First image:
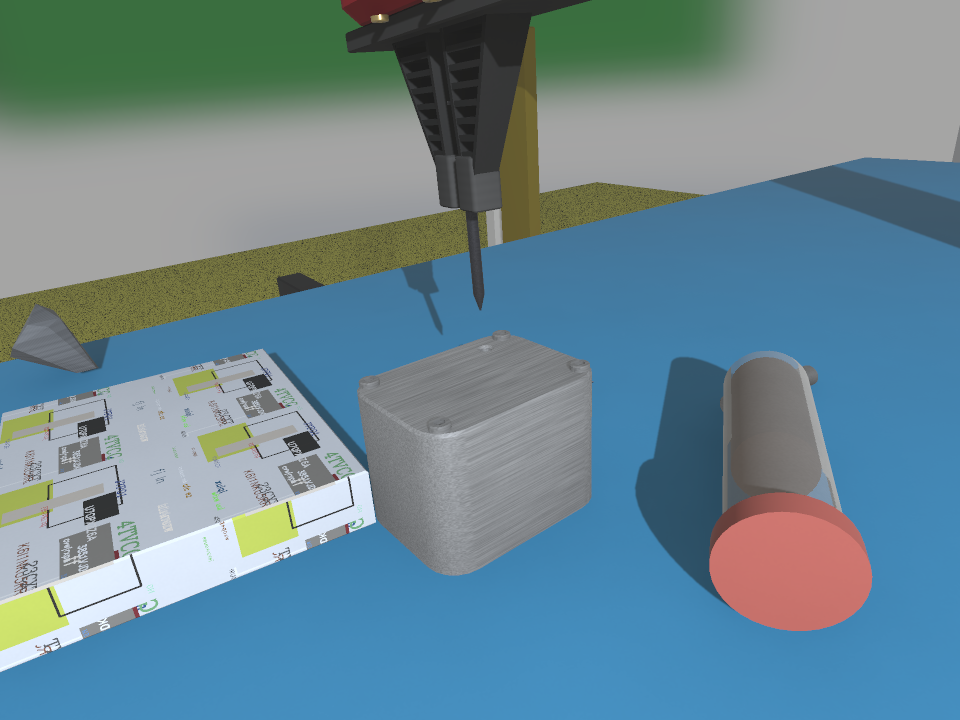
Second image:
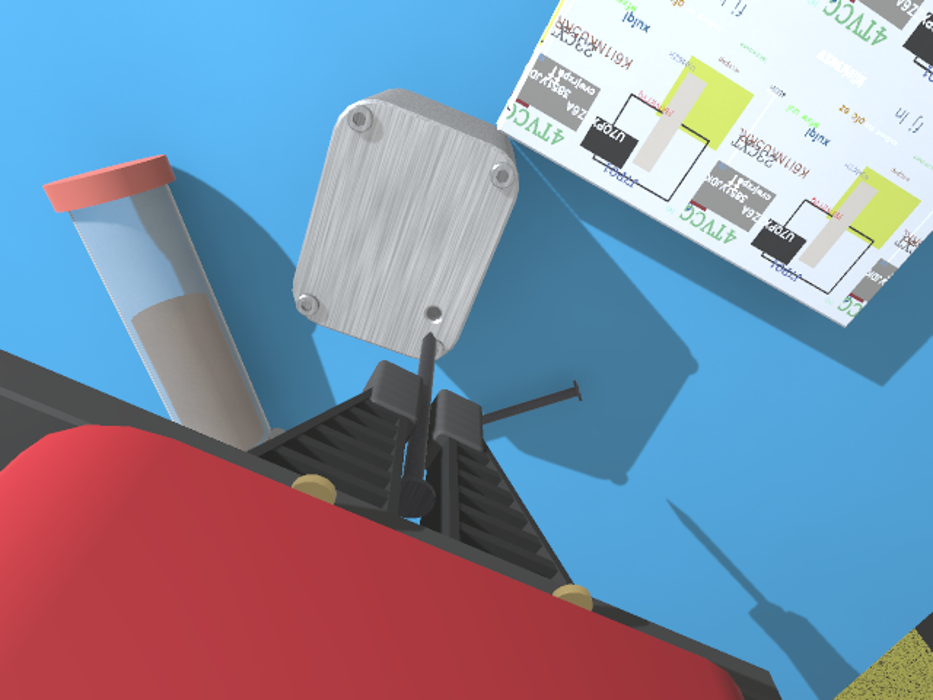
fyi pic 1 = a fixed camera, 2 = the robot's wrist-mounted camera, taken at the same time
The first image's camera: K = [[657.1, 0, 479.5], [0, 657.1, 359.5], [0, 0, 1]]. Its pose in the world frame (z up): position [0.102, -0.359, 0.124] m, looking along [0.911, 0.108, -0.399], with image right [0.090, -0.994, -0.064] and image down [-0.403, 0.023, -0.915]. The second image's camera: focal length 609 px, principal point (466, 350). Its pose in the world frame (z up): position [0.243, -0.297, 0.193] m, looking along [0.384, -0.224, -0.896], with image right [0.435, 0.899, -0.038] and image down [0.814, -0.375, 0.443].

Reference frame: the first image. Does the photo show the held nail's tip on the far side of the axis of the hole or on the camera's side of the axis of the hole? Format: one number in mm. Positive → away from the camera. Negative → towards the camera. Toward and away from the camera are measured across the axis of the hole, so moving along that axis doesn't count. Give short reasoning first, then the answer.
The first image: tip at (480, 310), hole at (485, 348)
The second image: tip at (430, 332), hole at (433, 314)
Let g be the gap along the axis, d the offset away from the first image's camera, and s the offset to the right in the first image
s ≈ -0.8 mm
In the first image it looks 11.9 mm out along the axis: 0.92 g + 0.38 d = 11.9
In the second image it looks 0.2 mm across the axis (right is positive): 0.71 d - 0.71 s = 0.2
Solving: g = 13.1 mm, d = -0.5 mm
Answer: -0.5
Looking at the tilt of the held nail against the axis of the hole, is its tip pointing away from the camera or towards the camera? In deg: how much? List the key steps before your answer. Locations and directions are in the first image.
If it were straight, the held nail would be seen about 71° from end-on
It's seen about 73° from end-on
Its rear end leans 73 - 71 = 2° away from the camera, so its tip points towards the camera
Answer: Towards, 2 deg
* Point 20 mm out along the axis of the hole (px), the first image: (481, 288)
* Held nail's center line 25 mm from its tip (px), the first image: (473, 230)
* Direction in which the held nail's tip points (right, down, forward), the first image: [0.09, 0.93, 0.37]
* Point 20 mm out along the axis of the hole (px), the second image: (426, 347)
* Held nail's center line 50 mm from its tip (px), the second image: (415, 456)
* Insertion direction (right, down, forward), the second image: [0.04, -0.44, 0.90]
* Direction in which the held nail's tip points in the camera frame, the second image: [0.00, -0.46, 0.89]
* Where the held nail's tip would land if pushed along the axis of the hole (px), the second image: (435, 311)
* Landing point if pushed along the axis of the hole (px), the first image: (483, 349)
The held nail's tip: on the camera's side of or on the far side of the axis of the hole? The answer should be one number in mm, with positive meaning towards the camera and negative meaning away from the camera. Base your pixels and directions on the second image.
0.9
